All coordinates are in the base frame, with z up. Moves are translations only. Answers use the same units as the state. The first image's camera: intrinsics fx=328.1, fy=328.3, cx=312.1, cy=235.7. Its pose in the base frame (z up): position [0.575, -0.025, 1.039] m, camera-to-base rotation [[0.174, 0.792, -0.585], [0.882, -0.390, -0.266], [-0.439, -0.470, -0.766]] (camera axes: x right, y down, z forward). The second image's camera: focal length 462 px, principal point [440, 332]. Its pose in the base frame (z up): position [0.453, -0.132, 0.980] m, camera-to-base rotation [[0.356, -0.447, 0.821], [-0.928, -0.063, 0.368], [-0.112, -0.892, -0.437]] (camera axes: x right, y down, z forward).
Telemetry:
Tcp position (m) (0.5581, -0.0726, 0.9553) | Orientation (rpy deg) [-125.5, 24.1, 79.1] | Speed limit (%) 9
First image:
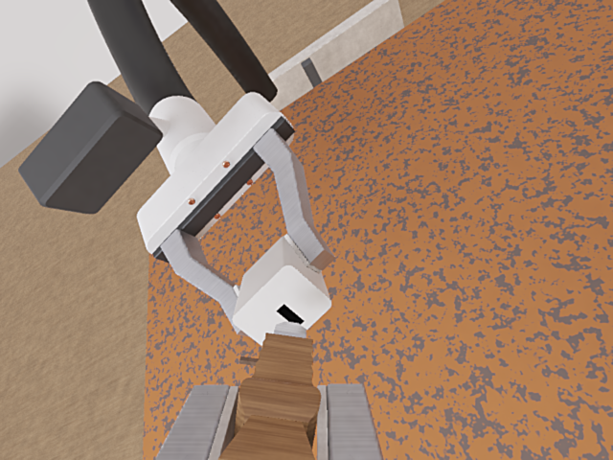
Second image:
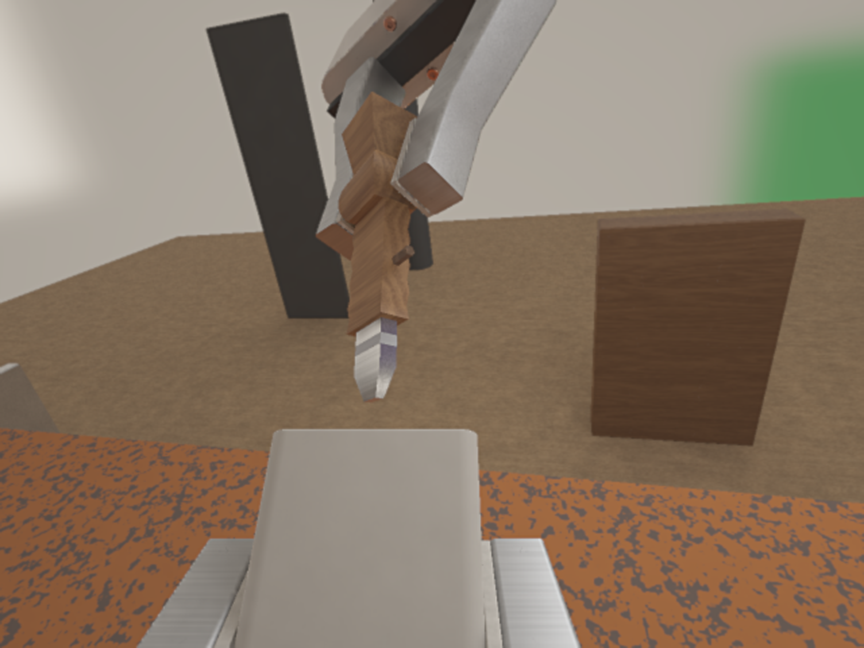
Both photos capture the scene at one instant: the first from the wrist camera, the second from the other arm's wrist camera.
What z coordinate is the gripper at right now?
0.9553
